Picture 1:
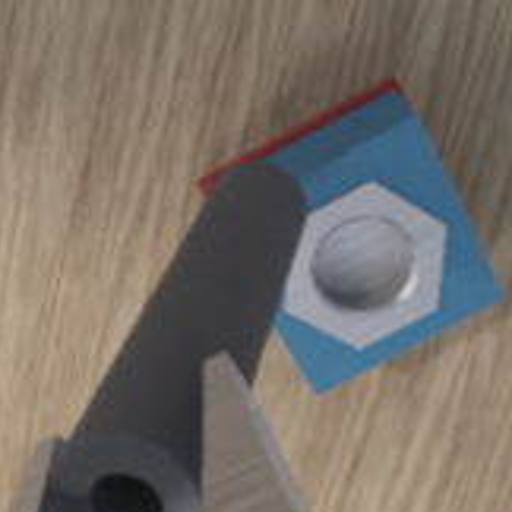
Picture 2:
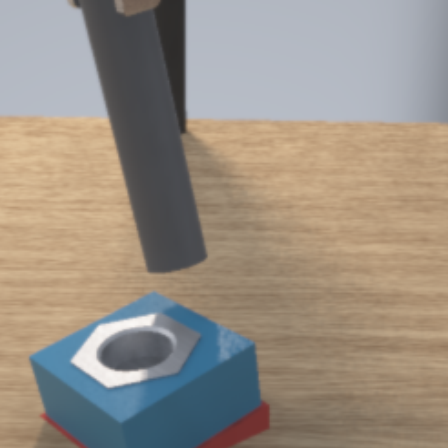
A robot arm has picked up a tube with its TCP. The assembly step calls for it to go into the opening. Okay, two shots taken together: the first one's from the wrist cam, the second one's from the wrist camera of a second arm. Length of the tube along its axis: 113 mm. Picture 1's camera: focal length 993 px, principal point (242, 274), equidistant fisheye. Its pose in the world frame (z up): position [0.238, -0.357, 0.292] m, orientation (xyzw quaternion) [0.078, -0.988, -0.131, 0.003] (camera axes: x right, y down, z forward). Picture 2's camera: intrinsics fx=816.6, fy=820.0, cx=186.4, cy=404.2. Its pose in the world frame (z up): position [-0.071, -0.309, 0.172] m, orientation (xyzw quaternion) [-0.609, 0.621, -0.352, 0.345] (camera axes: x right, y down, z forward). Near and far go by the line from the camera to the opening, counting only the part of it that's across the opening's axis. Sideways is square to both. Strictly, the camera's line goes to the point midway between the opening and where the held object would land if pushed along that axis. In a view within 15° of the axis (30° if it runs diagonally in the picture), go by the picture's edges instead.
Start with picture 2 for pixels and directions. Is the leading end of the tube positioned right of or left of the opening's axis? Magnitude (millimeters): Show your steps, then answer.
Tip at (177, 263), opening at (136, 347)
Gap along the axis ≈ 14.7 mm
Pushed straight in, it lands at (182, 296)
Its miss has a component of 54.6 px right
Scale that way ≈ 2.59 px/mm
Offset = 54.6 / 2.59 = 21.1 mm
=> Right, 21.1 mm
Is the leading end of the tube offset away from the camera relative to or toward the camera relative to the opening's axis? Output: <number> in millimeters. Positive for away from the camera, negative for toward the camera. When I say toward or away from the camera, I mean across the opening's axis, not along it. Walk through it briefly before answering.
Picture 2: tip at (177, 263), opening at (136, 347)
Picture 1: tip at (258, 208), opening at (365, 268)
Let g be the gap along the axis, d the offset away from picture 2's camera, and s the offset to the right in picture 2
s ≈ 21.1 mm
In picture 2 it looks 29.0 mm out along the axis: 0.85 g + 0.53 d - 0.02 s = 29.0
In picture 1 it looks -17.5 mm across the axis (right is positive): -0.87 d + 0.49 s = -17.5
Solving: g = 14.7 mm, d = 32.0 mm
=> +32.0
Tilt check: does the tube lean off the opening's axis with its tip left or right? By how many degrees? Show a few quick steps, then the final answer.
Tip at (177, 263)
50 mm back along its center line: (146, 131)
If it were straight, that would be at (157, 136)
The difference has a component of 9.1 px left
At about 2.77 px/mm, that's 9.1 / 2.77 = 3.3 mm
Its back end leans asin(3.3 / 50) = 4° that way, so its tip points right
=> Right, 4°
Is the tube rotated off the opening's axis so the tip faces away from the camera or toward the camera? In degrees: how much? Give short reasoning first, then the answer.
If it were straight, the tube would be seen about 63° from end-on
It's seen about 77° from end-on
Its back end leans 77 - 63 = 14° away from the camera, so its tip points toward the camera
=> Toward, 14°
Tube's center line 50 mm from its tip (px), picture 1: (215, 304)
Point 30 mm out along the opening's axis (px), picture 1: (387, 317)
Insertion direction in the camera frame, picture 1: [-0.07, -0.40, 0.91]
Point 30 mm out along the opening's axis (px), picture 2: (121, 276)
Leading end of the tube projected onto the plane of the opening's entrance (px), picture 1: (253, 188)
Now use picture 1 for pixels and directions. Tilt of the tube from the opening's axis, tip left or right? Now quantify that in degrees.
Right, 15°
